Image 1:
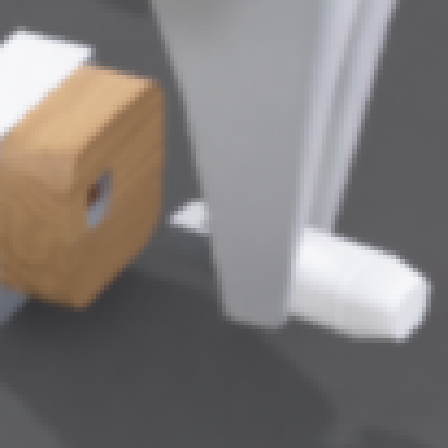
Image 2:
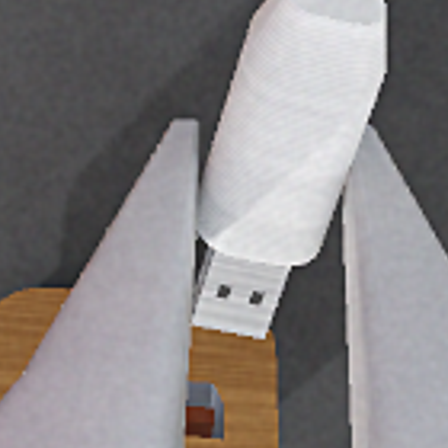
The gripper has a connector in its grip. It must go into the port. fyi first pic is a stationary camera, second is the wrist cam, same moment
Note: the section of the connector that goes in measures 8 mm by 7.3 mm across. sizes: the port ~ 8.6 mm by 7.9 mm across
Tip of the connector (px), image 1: (180, 230)
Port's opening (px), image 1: (98, 200)
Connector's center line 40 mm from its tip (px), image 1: (399, 305)
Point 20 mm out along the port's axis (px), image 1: (210, 230)
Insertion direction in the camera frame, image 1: [-0.89, -0.30, 0.35]
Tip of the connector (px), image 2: (228, 308)
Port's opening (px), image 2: (186, 408)
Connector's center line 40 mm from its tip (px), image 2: (329, 13)
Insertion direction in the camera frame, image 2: [-0.13, 0.86, 0.50]
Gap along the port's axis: 16 mm
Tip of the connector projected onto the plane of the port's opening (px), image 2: (211, 411)
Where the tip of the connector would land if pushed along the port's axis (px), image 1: (90, 207)
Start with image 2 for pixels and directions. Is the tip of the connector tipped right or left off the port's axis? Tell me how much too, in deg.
Left, 7°
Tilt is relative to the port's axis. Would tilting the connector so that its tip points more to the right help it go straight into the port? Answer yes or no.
yes
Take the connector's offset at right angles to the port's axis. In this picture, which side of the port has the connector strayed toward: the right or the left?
It has strayed toward the right.
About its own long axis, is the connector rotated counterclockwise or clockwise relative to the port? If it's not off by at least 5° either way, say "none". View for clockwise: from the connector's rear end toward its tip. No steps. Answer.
none
